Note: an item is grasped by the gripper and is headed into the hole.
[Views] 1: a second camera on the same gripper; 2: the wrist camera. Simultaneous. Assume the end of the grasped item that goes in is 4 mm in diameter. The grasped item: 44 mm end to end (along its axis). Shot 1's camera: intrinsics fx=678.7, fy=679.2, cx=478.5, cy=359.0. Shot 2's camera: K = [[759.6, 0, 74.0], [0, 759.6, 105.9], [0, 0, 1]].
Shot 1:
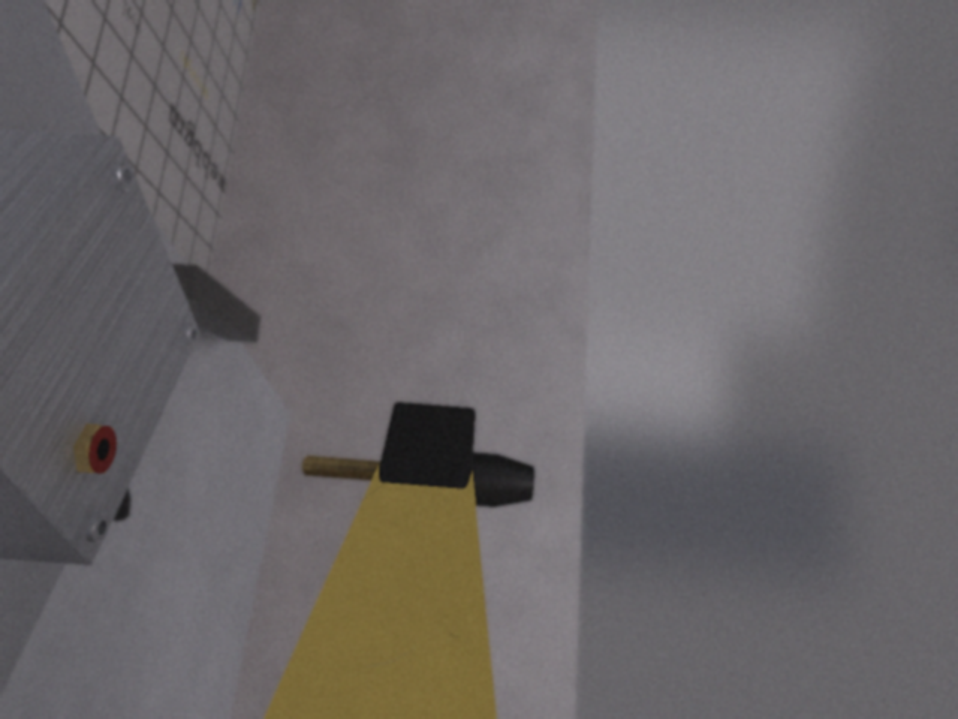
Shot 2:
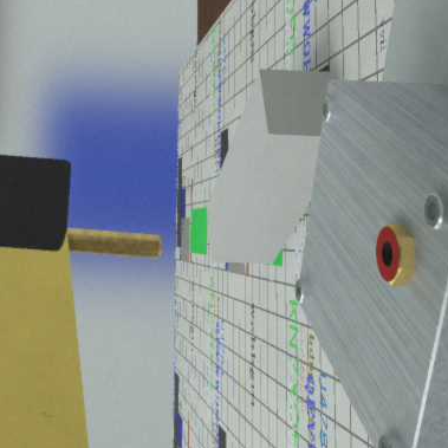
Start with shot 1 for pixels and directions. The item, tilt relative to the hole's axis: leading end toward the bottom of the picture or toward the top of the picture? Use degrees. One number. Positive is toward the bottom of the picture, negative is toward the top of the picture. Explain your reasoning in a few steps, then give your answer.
Leading end at [303, 465]
30 mm back along its center line: [461, 477]
If it were straight, that would be at [461, 476]
The difference has a component of 1.3 px toward the bottom of the picture
At about 5.37 px/mm, that's 1.3 / 5.37 = 0.2 mm
Its rear end leans asin(0.2 / 30) = 0° that way
Answer: 0
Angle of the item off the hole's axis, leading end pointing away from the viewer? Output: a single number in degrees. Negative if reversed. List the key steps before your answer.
If it were straight, the item would be seen about 75° from end-on
It's seen about 77° from end-on
Its rear end leans 77 - 75 = 2° away from the viewer, so its leading end points toward the viewer
Answer: -2
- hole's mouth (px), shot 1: [103, 449]
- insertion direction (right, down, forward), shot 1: [-1.00, -0.07, 0.03]
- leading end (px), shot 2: [161, 247]
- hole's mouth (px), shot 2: [387, 253]
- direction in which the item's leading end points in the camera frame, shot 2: [1.00, 0.08, 0.01]
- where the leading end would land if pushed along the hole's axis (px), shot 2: [388, 255]
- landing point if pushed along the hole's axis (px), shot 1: [101, 450]
